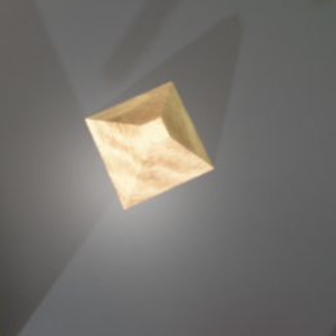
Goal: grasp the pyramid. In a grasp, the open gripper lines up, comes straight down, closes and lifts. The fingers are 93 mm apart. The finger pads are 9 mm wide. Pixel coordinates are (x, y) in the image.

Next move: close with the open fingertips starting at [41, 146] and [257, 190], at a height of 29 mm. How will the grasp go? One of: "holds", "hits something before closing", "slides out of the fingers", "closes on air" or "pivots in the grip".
slides out of the fingers
